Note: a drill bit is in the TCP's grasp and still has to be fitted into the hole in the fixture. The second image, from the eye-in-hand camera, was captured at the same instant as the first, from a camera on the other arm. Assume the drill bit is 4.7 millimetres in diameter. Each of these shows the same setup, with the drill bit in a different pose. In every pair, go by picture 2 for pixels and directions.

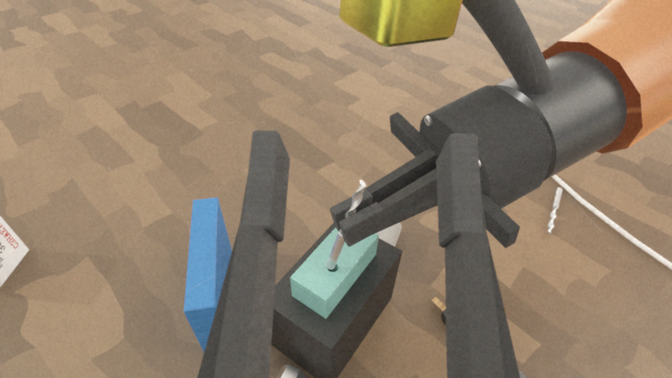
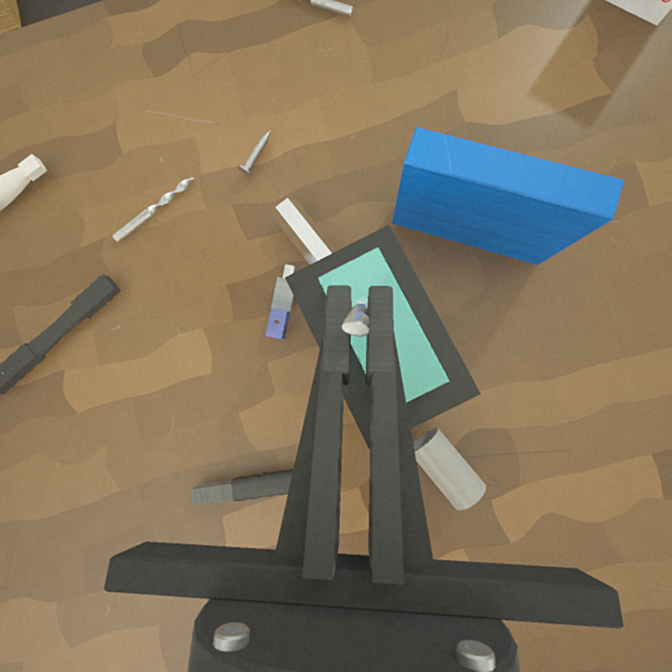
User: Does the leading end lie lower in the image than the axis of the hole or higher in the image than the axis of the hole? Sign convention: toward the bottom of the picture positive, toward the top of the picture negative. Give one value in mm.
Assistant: -2
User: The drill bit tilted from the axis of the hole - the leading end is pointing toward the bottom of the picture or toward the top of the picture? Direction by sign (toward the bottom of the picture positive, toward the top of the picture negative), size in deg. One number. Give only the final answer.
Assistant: -15
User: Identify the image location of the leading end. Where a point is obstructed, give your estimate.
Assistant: x=362, y=304
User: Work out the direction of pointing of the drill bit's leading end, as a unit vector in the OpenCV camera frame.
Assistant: [0.09, -0.16, 0.98]

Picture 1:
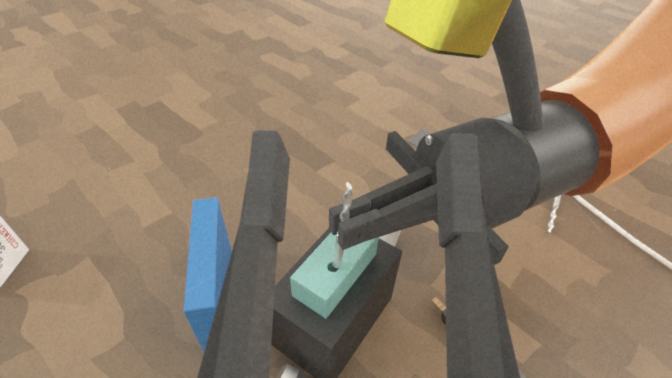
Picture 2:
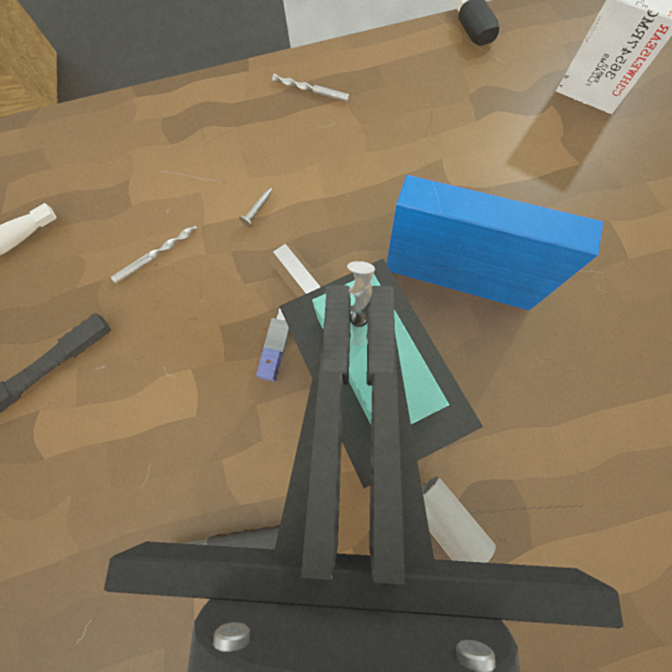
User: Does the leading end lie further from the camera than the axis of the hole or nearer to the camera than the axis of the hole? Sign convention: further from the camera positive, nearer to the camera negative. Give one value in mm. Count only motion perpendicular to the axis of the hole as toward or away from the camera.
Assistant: -2
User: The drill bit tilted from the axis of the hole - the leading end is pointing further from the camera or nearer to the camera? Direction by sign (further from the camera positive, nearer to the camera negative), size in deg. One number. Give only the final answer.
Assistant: 4
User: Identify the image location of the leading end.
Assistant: x=358, y=339
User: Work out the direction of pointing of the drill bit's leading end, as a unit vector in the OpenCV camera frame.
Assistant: [0.05, 0.23, 0.97]
